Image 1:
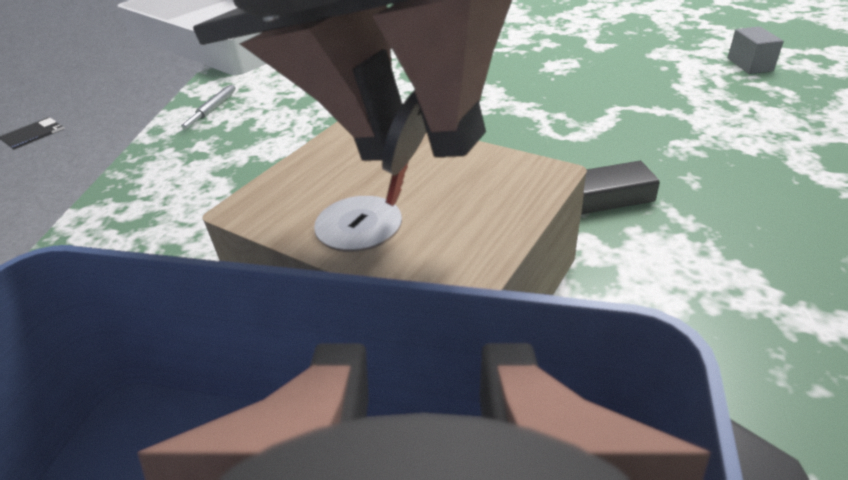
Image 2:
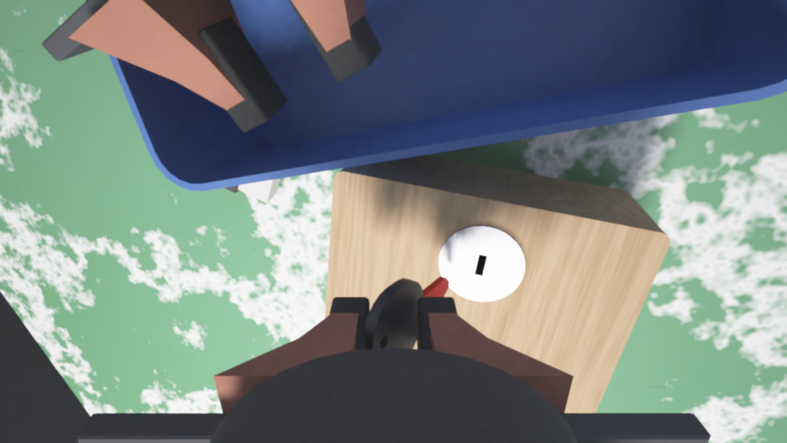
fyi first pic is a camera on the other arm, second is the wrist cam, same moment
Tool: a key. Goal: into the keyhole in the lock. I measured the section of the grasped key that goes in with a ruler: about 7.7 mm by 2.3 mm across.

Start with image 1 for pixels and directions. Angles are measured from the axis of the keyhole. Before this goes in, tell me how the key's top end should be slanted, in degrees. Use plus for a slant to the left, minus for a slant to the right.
+14°
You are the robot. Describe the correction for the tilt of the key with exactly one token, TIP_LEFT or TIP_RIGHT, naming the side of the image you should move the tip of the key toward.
TIP_RIGHT
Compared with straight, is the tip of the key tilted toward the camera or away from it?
The tip is tilted 15° away from the camera.
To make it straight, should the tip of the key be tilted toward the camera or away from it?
The tip should be tilted 15° toward the camera.
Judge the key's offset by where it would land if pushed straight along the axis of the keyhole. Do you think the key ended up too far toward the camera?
Yes
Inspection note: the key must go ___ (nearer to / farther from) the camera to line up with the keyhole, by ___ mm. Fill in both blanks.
Farther from, 2.0 mm
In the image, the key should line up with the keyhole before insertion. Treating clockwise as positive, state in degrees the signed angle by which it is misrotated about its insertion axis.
-7°
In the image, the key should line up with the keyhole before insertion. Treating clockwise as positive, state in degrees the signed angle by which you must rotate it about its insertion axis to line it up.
+7°
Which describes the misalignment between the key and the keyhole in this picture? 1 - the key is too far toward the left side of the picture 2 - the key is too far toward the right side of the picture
2
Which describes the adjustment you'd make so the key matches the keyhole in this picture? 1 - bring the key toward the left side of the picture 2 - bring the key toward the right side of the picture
1
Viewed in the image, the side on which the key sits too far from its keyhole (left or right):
Right
